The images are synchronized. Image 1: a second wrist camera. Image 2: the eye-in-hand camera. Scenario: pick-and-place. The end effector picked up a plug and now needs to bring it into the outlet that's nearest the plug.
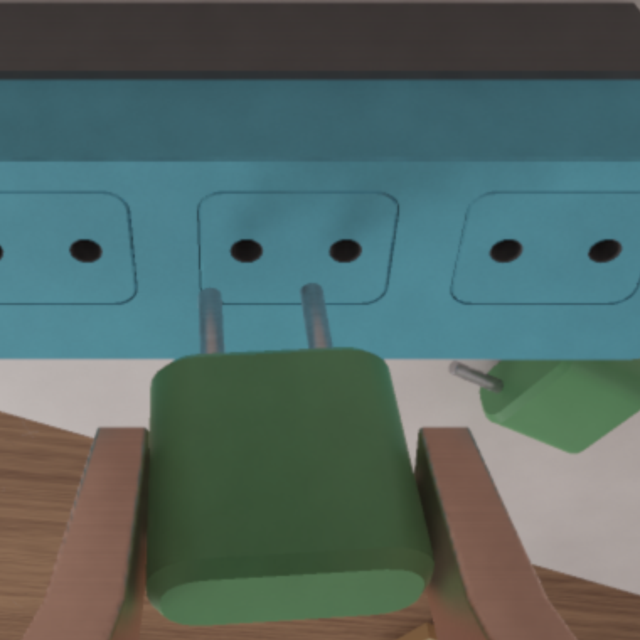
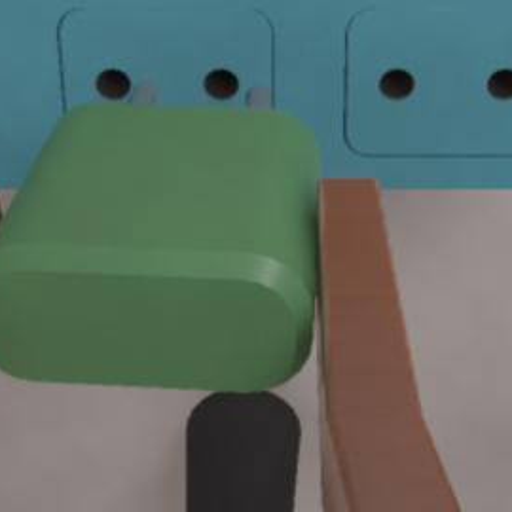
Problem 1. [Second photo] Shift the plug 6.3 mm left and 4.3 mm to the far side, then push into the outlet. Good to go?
No. Tilt the plug's back end 4° right and 3° to the far side, pivoting on its tip. Then make that move, and push it straight in.
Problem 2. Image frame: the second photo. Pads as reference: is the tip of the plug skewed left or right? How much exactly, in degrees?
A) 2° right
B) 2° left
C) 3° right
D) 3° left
C
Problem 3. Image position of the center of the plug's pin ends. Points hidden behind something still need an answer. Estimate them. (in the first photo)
[260, 291]
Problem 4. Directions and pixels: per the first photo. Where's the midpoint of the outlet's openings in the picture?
[296, 251]
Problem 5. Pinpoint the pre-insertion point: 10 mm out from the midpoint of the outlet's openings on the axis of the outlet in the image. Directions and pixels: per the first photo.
[299, 289]
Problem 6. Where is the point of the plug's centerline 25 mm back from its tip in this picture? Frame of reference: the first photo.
[273, 411]
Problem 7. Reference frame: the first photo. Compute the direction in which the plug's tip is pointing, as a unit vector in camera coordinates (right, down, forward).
[-0.06, -0.63, 0.78]
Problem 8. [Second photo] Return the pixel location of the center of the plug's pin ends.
[202, 93]
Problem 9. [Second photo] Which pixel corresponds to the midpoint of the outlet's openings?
[167, 84]
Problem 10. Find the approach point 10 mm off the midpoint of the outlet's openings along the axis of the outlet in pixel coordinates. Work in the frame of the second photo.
[160, 117]
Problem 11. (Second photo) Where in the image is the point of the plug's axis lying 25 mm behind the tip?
[177, 181]
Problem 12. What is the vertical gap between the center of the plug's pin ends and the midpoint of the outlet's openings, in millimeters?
7.5
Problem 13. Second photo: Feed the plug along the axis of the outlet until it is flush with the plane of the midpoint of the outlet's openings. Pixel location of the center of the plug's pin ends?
[206, 69]
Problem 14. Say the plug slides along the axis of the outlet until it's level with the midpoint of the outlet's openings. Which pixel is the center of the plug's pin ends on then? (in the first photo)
[259, 262]
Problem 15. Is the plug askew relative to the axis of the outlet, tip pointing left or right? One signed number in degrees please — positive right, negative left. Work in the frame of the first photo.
-3
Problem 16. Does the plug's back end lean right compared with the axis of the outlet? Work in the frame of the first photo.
yes
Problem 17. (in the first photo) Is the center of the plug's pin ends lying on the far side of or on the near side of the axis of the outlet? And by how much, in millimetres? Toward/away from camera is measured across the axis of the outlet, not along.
2.5 mm to the far side
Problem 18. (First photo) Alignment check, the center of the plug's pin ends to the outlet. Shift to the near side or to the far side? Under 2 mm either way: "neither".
near side
